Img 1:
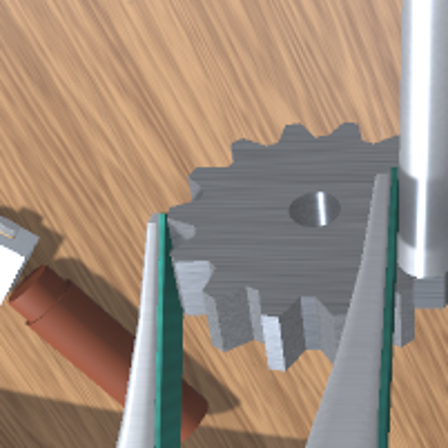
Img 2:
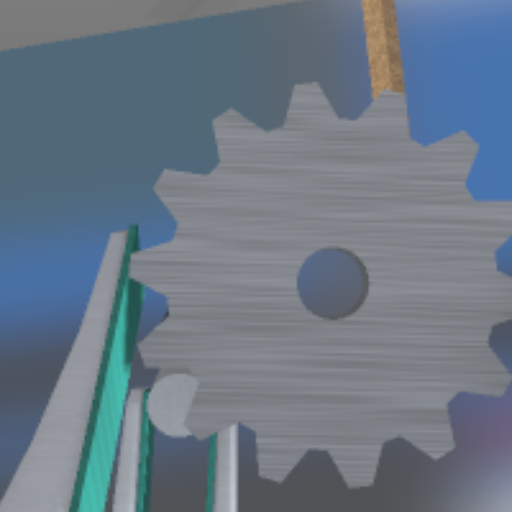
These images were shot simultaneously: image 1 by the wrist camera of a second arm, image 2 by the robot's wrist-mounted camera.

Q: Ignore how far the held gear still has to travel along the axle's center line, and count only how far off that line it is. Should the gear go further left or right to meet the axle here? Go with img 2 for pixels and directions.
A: left
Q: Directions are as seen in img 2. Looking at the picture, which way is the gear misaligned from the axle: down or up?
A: Up
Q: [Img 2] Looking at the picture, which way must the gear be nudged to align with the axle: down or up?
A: Down
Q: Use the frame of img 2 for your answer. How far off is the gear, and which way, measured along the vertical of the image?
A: 15.0 mm toward the top
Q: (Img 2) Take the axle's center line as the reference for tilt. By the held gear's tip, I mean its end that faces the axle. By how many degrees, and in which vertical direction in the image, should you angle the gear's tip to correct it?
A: 5° up
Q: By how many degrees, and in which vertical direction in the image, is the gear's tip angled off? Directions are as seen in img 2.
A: 5° down
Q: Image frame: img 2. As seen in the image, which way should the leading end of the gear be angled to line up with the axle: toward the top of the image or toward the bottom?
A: top
